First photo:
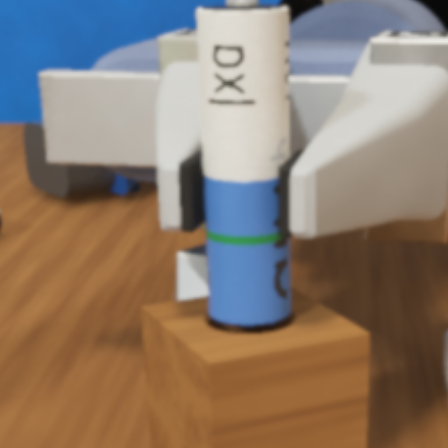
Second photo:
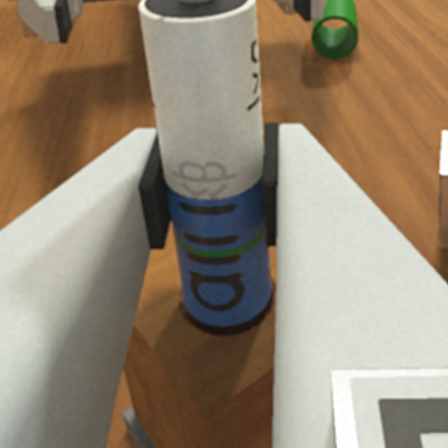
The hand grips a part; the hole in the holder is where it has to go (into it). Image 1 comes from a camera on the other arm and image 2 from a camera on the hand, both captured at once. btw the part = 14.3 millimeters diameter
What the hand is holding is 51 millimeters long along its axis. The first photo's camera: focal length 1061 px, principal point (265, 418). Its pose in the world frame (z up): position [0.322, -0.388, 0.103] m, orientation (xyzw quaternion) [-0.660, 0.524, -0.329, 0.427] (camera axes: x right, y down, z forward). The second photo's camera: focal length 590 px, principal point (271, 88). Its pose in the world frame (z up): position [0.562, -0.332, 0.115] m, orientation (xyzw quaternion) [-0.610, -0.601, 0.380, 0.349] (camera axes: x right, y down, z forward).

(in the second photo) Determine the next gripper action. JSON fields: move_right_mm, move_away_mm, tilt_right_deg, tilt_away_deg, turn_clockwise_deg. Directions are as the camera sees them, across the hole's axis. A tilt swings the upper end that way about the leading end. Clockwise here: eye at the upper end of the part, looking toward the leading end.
{"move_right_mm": 0.0, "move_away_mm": 0.2, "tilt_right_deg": 0, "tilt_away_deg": 0, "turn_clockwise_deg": 0}

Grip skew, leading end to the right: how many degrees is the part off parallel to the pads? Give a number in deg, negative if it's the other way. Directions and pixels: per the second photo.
0
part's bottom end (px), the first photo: (250, 312)
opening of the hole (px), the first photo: (250, 318)
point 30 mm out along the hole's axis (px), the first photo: (246, 144)
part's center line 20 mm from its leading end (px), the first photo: (247, 199)
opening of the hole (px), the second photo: (227, 294)
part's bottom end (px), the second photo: (227, 291)
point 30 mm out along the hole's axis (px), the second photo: (211, 140)
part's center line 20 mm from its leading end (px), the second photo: (217, 193)
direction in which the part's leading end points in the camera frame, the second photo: [0.04, 0.88, 0.47]
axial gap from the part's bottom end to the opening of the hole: 0.001 m
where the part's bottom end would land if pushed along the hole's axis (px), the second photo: (228, 295)
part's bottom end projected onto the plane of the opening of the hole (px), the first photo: (250, 317)

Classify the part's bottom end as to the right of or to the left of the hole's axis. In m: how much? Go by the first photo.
0.000 m

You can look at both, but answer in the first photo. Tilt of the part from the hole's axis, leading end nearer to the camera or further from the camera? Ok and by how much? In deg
0°
